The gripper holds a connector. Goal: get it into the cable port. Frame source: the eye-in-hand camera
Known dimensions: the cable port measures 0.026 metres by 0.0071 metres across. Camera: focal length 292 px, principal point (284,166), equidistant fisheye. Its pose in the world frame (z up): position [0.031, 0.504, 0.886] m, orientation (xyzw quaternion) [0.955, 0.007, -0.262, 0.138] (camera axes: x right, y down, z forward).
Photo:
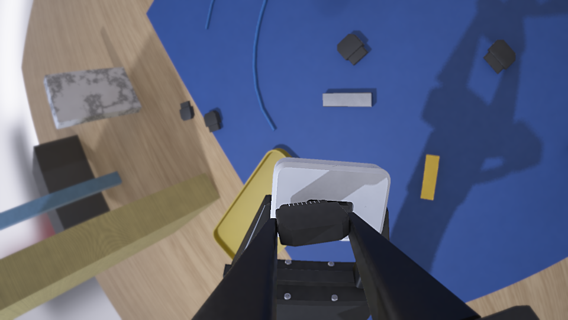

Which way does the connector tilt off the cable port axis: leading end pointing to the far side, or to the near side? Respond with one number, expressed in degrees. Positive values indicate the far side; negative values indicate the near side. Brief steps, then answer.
Leading end at (303,208)
30 mm back along its center line: (315,231)
If it were straight, that would be at (308,231)
The difference has a component of 3.0 px to the far side
At about 2.13 px/mm, that's 3.0 / 2.13 = 1.4 mm
Its back end leans asin(1.4 / 30) = 3° that way, so its leading end points to the near side
Answer: -3

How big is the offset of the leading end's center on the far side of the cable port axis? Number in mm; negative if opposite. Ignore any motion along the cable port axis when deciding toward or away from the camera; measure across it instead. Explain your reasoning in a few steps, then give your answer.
Leading end at (303,208), cable port at (329,207)
Gap along the axis ≈ 1.5 mm
Pushed straight in, it lands at (303,207)
Its miss has a component of 8.4 px to the near side
Scale that way ≈ 1.78 px/mm
Offset = 8.4 / 1.78 = 4.7 mm
Answer: -4.7

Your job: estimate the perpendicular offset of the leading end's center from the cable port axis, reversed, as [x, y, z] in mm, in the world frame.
[12.1, -1.0, -7.1]

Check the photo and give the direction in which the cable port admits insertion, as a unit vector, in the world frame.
[-0.51, -0.08, -0.86]

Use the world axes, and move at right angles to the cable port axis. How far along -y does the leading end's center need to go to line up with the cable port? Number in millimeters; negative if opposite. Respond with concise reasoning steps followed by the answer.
Move right ≈ 13.2 mm, along [0.82, 0.27, -0.51]
Move to the far side ≈ 4.8 mm, along [0.27, -0.96, -0.07]
y: 13.2 × 0.27 + 4.8 × -0.96 = -1.0 mm
Answer: 1.0

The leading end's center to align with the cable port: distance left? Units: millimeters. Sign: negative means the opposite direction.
-13.2

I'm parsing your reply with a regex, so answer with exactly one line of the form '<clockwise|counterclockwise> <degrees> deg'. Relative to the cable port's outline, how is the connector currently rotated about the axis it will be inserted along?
counterclockwise 9 deg

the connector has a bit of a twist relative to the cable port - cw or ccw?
ccw
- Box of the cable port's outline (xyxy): [305, 199, 353, 214]
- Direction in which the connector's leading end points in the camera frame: [-0.11, -0.20, 0.97]
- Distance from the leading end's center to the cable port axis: 14.0 mm
